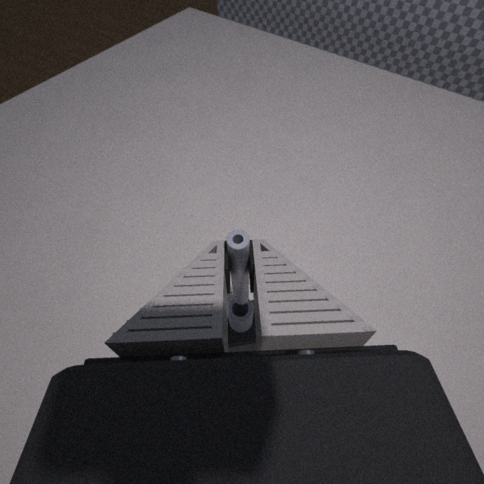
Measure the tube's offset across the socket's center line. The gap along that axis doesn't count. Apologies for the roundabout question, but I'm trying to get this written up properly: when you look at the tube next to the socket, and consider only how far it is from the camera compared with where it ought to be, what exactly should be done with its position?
Move it closer to the camera
